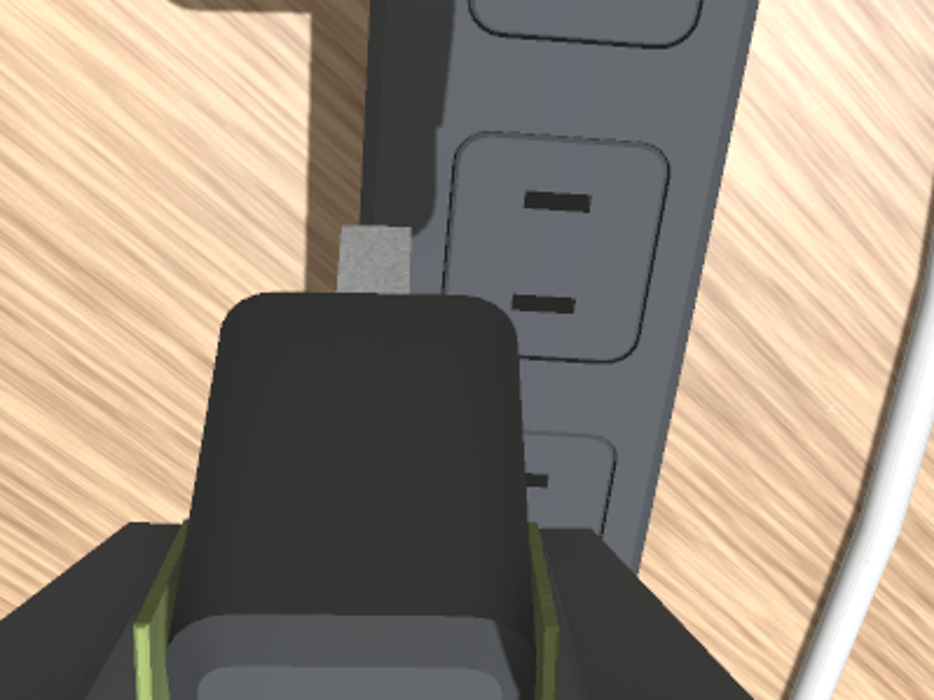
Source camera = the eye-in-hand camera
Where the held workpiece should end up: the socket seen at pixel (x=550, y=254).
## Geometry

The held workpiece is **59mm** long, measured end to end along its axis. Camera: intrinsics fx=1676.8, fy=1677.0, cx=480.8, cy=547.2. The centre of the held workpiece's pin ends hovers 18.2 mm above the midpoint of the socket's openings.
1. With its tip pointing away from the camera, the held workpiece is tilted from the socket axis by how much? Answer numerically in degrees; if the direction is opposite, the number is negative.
0
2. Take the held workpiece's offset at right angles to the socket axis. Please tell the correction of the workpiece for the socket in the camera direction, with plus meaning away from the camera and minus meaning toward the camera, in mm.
+8.2 mm
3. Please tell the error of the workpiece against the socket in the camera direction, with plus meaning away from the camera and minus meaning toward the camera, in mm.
-8.2 mm
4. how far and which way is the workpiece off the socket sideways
17.3 mm left
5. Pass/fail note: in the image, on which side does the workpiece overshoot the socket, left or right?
Left
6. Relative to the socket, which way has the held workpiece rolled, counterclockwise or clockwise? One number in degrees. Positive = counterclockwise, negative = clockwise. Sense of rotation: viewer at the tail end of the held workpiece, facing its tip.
+3
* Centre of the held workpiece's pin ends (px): [377, 289]
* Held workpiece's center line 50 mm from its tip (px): [357, 678]
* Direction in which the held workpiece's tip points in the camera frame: [-0.02, -0.68, 0.74]
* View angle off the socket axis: 33°
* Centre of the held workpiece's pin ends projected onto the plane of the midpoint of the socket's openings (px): [382, 189]
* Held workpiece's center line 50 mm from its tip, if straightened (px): [357, 678]
